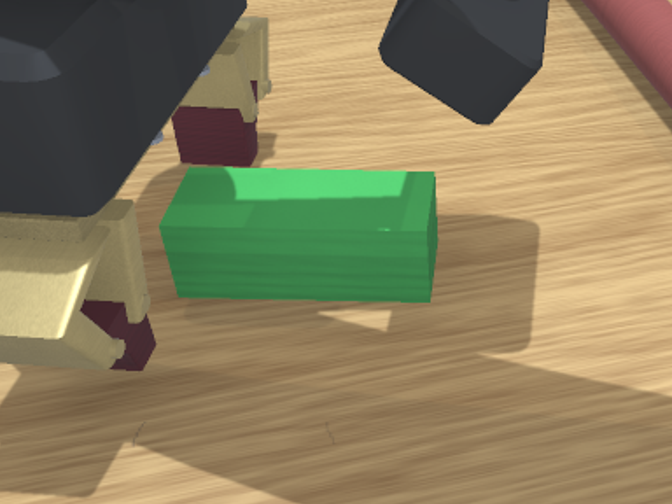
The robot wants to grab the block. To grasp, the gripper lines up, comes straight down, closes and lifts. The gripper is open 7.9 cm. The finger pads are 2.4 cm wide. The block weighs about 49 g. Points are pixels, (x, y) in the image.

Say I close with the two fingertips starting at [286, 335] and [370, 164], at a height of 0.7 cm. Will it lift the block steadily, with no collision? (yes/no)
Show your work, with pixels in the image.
Way in: clear.
The fingers overlap it by 2.0 cm from their tips.
Width at the pads: 2.9 cm
Once gripped, the pads press on it head-on.
Weight: about 49 g
Center of mass: [308, 233], 0.5 cm horizontally from the middle of where it's gripped
The pads can hold that.
Answer: yes
